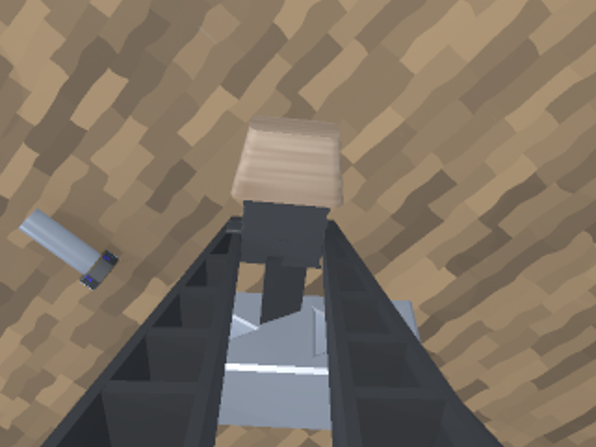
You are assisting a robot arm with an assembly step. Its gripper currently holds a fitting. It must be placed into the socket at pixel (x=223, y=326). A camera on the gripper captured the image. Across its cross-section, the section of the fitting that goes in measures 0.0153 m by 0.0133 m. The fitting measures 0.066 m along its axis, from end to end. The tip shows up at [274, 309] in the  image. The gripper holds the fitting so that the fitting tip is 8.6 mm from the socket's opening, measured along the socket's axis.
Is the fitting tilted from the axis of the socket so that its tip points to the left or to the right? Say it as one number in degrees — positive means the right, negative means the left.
-4
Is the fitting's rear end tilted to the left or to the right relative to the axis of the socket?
Right
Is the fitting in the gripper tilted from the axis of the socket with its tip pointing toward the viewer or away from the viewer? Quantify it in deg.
Toward, 3 degrees
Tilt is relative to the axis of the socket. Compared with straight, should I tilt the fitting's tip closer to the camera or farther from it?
Farther from the camera.
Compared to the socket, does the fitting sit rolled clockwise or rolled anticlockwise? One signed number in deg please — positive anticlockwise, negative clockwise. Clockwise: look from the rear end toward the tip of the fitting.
2
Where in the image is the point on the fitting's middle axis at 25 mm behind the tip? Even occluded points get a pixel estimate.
[281, 248]
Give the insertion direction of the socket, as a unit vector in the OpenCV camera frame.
[-0.05, 0.86, 0.50]
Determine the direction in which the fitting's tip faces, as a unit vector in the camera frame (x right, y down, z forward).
[-0.11, 0.89, 0.45]
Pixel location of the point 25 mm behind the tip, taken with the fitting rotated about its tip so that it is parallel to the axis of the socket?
[276, 250]
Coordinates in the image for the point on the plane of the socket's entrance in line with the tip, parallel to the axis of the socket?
[273, 327]
